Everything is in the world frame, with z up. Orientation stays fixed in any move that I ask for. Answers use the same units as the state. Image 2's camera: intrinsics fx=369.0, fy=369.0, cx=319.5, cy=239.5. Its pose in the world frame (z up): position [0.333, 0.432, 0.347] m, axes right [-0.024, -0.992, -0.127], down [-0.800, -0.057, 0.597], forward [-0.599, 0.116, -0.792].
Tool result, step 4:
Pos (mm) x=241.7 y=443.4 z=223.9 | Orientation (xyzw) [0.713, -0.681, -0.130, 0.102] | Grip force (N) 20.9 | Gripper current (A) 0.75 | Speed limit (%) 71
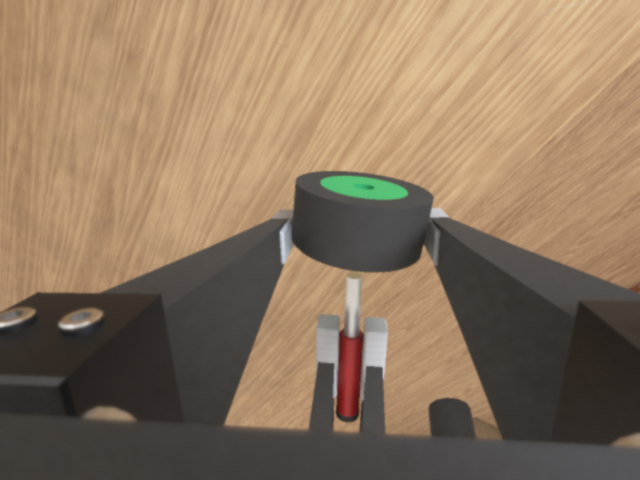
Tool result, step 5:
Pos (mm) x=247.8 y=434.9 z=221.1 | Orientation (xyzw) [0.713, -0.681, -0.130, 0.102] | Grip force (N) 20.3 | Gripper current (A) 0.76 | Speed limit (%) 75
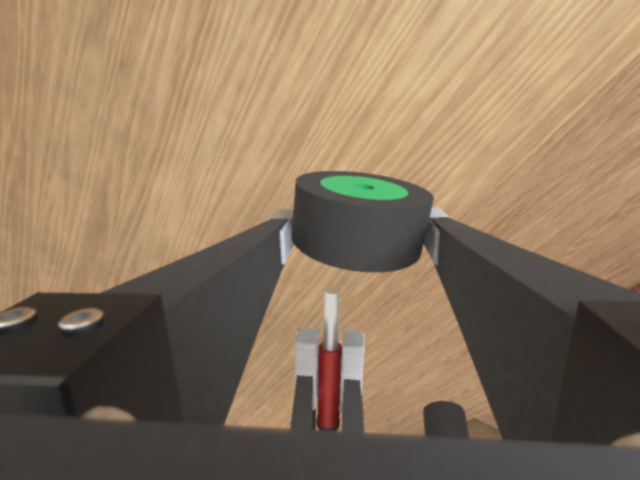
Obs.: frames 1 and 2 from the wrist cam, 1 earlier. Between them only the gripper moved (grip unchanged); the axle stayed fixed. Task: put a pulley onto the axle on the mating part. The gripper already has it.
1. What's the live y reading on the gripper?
434.9
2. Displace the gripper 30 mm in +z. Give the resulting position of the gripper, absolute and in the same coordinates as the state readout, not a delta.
x=247.8 y=434.9 z=251.1
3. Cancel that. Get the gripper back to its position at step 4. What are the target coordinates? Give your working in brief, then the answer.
Now at x=247.8 y=434.9 z=221.1
Move by x=-6.1 y=8.5 z=2.8
x: 247.8 - 6.1 = 241.7
y: 434.9 + 8.5 = 443.4
z: 221.1 + 2.8 = 223.9
Answer: x=241.7 y=443.4 z=223.9
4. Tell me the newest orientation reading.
[0.713, -0.681, -0.130, 0.102]
